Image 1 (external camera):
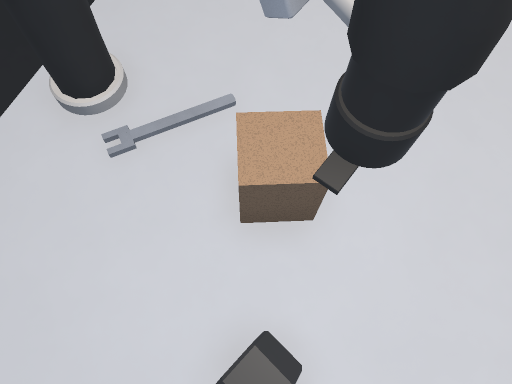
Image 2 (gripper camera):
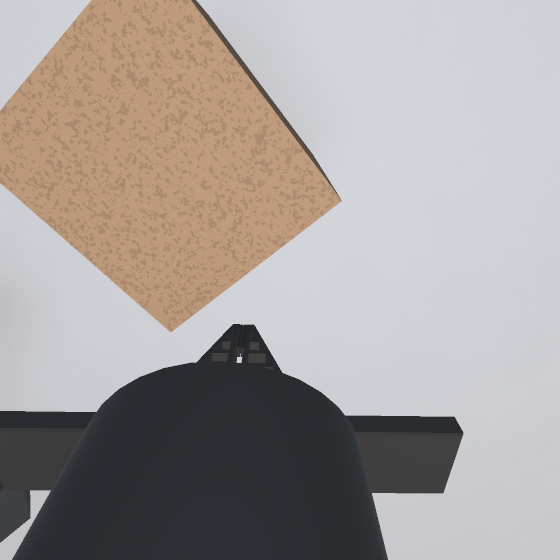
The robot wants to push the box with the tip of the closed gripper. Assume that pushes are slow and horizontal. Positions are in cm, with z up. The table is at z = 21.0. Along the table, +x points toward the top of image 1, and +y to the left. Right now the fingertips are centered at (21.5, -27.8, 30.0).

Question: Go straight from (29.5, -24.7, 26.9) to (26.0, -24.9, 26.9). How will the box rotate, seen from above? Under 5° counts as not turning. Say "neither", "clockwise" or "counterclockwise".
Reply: clockwise
